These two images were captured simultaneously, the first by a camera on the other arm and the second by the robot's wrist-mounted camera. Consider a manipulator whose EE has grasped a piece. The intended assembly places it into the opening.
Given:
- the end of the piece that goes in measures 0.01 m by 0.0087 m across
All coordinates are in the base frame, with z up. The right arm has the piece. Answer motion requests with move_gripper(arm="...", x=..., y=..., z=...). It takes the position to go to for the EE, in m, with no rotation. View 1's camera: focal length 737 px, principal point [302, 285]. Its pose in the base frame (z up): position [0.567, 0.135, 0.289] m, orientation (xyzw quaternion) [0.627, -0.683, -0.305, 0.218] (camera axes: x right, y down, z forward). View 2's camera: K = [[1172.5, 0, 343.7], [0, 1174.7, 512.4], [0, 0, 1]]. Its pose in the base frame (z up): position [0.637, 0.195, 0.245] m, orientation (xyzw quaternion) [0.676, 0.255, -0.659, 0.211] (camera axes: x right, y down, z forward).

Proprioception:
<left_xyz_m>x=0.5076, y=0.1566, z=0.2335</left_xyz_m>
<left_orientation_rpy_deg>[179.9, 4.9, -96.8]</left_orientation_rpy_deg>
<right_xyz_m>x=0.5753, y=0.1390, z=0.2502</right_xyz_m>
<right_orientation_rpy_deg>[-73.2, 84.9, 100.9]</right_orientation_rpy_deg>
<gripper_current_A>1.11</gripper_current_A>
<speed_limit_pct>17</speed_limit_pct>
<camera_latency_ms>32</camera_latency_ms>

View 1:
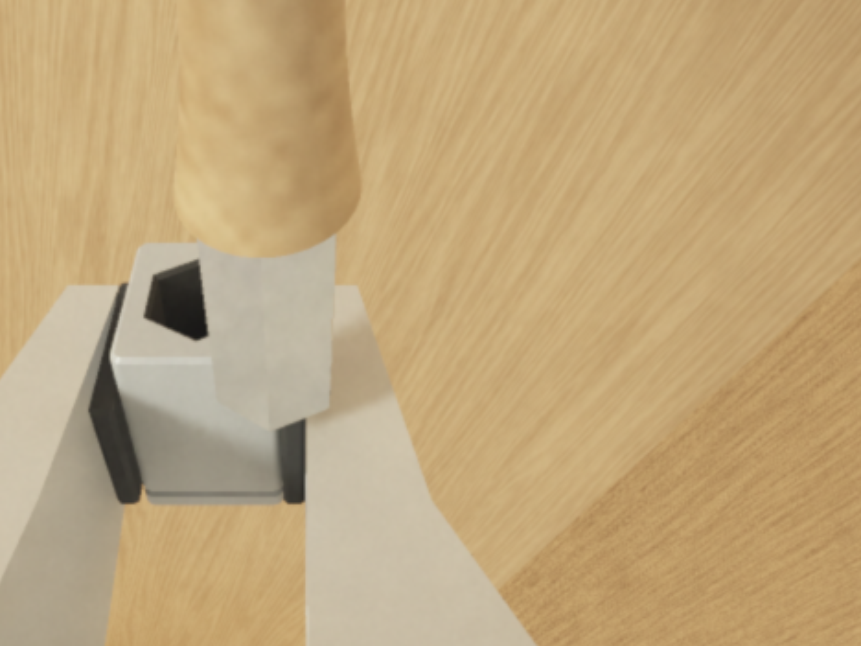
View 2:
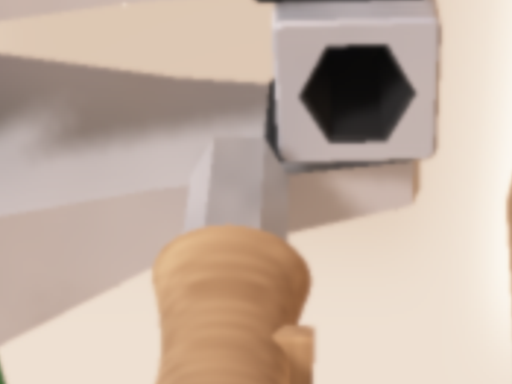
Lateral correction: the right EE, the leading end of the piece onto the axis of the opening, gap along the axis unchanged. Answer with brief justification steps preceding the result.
Now at x=0.5753, y=0.1390, z=0.2502
Move by x=0.0007, y=0.0082, z=-0.0115
x: 0.5753 + 0.0007 = 0.5760
y: 0.1390 + 0.0082 = 0.1472
z: 0.2502 - 0.0115 = 0.2387
Final answer: move_gripper(arm="right", x=0.5760, y=0.1472, z=0.2387)
